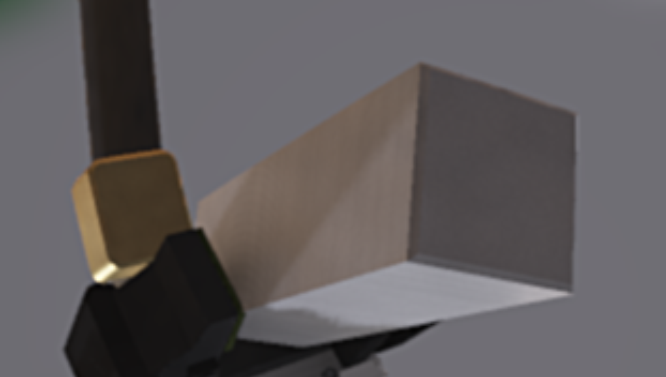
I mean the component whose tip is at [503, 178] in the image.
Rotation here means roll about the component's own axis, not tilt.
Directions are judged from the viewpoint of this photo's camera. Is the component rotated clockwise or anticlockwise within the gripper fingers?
clockwise
